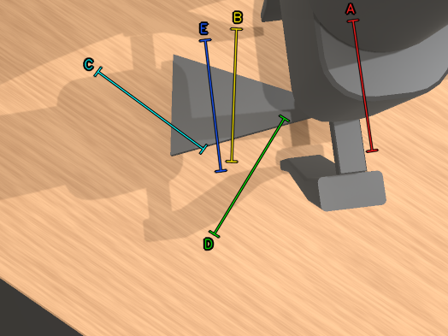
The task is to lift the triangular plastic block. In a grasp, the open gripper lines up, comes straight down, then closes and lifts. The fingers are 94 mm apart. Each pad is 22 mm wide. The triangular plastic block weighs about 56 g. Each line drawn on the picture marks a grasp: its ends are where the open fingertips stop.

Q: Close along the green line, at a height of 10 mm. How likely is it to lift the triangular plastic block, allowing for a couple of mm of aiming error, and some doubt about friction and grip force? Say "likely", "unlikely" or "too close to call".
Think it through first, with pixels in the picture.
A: Open fingertips: [214, 234] and [284, 118]
Way in: a finger hits the triangular plastic block at [302, 118].
Answer: unlikely
